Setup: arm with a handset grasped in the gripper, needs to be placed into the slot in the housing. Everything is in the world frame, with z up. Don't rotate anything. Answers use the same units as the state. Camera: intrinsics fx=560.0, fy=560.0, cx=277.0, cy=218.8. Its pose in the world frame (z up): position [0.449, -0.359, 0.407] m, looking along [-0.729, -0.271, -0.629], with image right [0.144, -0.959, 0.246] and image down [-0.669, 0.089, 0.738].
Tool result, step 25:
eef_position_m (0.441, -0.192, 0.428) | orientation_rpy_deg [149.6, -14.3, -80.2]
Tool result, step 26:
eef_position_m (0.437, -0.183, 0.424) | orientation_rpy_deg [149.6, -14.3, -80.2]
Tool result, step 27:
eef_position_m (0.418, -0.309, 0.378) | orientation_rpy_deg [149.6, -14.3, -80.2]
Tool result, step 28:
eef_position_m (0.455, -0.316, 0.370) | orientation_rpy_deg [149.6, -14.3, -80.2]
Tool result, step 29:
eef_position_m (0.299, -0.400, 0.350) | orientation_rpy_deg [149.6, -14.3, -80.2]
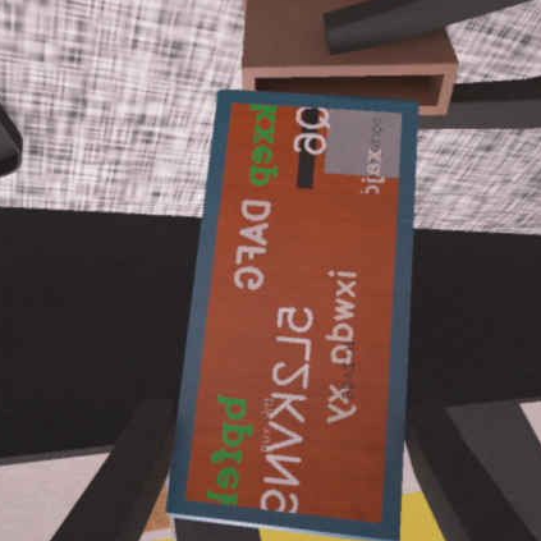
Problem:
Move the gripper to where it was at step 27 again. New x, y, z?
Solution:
(0.418, -0.309, 0.378)

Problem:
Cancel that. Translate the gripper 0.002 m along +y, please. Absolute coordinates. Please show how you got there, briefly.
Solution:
Now at (0.299, -0.400, 0.350)
Move by (0.000, 0.002, 0.000)
x: 0.299 + 0.000 = 0.299
y: -0.400 + 0.002 = -0.398
z: 0.350 + 0.000 = 0.350
Final answer: (0.299, -0.398, 0.350)

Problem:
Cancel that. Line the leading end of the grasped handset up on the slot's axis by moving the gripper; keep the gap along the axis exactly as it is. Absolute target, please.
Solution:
(0.291, -0.413, 0.353)
